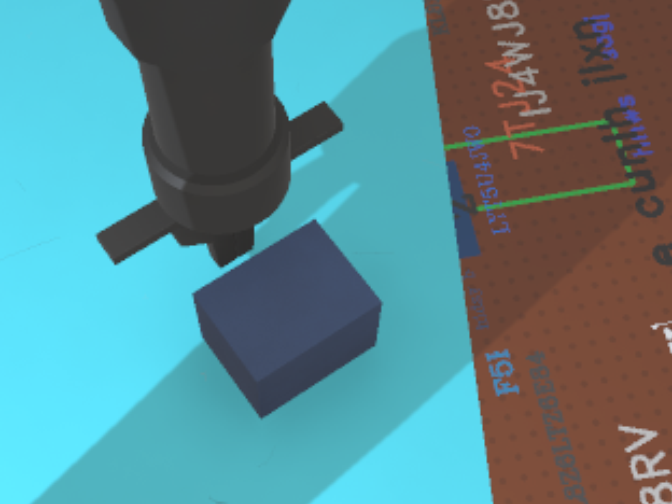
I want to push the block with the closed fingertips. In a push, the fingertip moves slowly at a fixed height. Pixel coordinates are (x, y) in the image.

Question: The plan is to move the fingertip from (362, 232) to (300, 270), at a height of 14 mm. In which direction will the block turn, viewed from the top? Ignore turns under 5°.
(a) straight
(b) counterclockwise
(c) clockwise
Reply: b

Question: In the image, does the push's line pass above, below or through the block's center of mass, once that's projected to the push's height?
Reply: Above it

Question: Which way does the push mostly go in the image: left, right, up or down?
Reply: left
